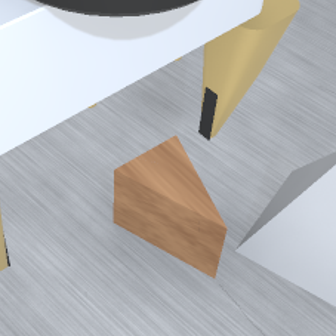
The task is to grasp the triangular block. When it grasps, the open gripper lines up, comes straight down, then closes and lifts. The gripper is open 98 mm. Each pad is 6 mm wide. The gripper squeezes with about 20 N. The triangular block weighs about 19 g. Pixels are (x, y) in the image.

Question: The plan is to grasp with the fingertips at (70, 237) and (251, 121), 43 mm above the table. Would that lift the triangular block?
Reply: No
